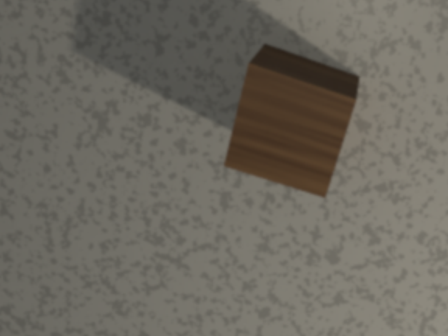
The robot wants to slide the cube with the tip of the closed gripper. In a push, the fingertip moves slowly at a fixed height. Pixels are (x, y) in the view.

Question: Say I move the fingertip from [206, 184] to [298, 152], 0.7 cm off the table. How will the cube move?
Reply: It slides, and turns counterclockwise by about 15° (seen from above).

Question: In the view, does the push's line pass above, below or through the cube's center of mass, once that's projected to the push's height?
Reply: Below it

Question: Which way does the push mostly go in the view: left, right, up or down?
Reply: right
